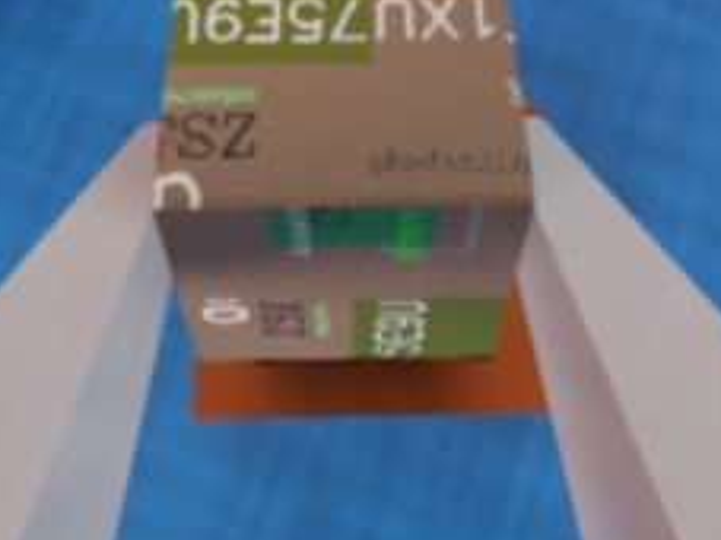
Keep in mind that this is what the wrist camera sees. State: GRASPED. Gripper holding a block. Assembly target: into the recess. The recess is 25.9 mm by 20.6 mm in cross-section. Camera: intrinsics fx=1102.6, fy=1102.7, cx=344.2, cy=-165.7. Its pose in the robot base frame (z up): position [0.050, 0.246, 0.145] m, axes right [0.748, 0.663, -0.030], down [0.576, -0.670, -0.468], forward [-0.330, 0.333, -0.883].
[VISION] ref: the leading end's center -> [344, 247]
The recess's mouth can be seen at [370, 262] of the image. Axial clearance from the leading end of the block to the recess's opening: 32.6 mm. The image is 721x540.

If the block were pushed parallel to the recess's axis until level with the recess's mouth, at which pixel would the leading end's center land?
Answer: [352, 286]

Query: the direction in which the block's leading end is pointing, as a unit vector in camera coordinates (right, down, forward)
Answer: [0.00, 0.68, 0.73]

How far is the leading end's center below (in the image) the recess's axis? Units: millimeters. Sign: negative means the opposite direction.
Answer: +2.6

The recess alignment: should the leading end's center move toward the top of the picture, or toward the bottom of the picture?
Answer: Up

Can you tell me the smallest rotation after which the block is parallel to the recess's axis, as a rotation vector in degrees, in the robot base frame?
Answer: [12, 9, 0]

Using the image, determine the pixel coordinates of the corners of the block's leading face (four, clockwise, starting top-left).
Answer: [218, 154], [467, 151], [486, 352], [204, 356]

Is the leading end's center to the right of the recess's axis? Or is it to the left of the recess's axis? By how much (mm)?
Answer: Left, 2.1 mm

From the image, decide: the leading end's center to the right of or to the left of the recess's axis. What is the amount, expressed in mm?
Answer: Left, 2.1 mm

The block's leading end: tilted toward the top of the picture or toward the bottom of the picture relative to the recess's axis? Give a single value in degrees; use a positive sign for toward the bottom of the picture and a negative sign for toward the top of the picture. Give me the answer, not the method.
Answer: +15

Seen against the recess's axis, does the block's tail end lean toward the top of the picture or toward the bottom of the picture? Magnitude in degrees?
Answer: Up, 15°

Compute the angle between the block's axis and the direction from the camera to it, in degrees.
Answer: 22°

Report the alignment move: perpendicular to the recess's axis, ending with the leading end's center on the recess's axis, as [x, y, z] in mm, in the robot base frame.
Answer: [-0.2, 3.3, 0.0]

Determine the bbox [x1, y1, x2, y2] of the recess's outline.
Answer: [255, 167, 491, 364]

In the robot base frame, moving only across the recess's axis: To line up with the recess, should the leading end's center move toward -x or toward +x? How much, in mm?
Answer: -x, 0.2 mm

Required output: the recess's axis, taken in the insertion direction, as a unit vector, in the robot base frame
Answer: [0.00, 0.00, -1.00]

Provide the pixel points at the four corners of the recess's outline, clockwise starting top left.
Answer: [259, 172], [478, 167], [491, 360], [255, 364]

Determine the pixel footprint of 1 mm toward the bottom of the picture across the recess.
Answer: 9.3
